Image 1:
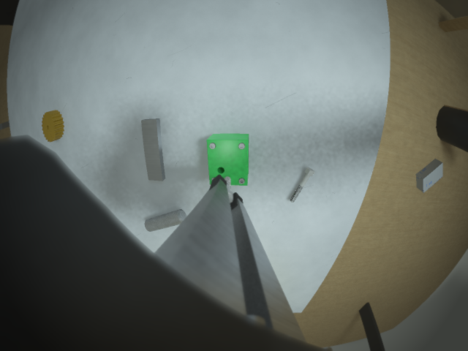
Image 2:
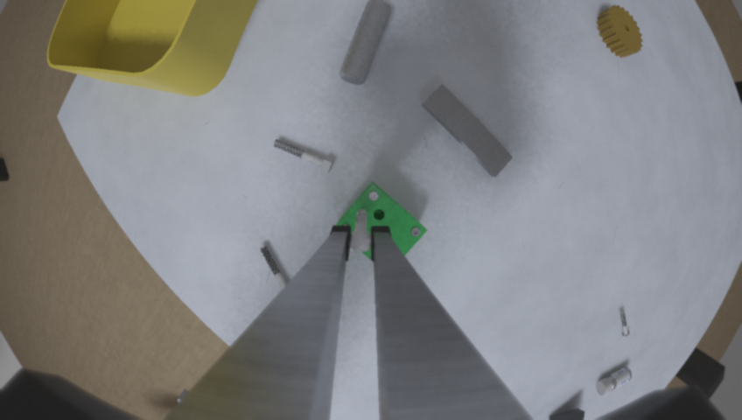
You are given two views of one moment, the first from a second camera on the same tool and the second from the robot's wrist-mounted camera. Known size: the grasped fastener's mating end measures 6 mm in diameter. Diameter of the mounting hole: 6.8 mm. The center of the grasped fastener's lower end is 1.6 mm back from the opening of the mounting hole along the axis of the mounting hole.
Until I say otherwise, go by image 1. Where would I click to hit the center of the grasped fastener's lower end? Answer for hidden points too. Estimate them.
(227, 179)
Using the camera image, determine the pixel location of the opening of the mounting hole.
(220, 170)
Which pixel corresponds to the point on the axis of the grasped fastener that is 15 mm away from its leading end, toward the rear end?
(227, 184)
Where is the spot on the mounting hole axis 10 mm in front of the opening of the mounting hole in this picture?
(219, 174)
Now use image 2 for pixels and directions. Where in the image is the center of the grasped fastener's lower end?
(361, 214)
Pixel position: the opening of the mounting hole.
(379, 214)
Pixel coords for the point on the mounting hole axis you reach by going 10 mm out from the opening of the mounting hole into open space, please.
(379, 217)
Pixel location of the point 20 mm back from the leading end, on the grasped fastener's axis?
(361, 225)
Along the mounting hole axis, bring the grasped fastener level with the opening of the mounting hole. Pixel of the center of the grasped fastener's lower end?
(361, 213)
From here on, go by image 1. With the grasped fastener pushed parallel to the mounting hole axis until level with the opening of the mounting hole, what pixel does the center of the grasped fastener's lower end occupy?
(227, 178)
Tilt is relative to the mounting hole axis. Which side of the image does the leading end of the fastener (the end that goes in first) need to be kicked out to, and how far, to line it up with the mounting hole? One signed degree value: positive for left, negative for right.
-4°
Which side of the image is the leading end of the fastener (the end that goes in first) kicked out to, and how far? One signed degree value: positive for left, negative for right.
4°
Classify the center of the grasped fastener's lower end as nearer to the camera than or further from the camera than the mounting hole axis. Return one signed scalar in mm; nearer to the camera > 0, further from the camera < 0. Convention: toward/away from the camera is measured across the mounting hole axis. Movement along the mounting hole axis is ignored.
-5.6
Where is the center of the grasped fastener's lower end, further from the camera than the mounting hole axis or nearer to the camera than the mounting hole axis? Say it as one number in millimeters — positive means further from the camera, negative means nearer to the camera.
5.6
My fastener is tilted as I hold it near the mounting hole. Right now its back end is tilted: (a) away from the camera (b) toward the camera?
b
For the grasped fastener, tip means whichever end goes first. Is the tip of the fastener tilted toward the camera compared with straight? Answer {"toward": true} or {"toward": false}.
{"toward": false}
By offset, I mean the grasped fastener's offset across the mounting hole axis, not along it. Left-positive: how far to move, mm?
8.8 mm
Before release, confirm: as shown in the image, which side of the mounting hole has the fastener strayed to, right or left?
Right
